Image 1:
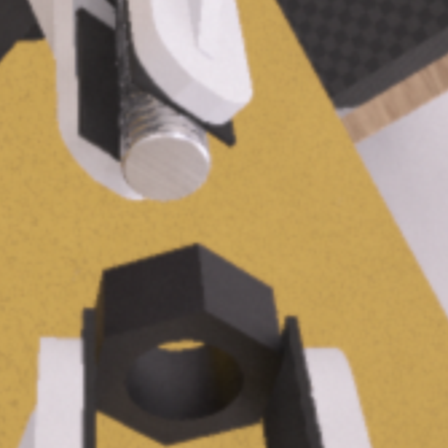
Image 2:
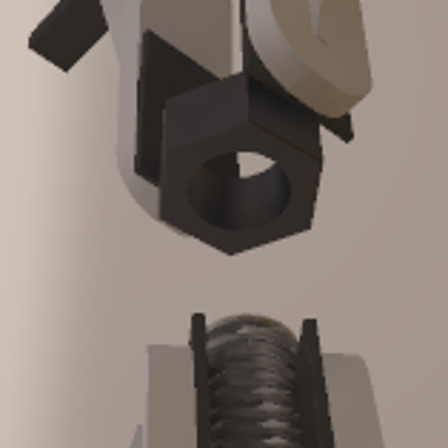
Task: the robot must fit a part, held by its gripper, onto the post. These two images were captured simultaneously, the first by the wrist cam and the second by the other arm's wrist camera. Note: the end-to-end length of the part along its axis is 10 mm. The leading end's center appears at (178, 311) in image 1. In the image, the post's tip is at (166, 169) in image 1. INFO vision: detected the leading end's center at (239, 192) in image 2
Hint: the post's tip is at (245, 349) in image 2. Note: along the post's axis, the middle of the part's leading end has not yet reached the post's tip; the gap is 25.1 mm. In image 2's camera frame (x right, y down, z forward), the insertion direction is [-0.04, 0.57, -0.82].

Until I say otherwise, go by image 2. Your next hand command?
It's lined up and straight, so guide it straight on.
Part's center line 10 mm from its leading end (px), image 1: (184, 380)
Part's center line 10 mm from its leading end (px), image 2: (236, 140)
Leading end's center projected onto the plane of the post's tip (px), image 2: (245, 349)
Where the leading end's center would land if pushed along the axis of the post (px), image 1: (166, 169)
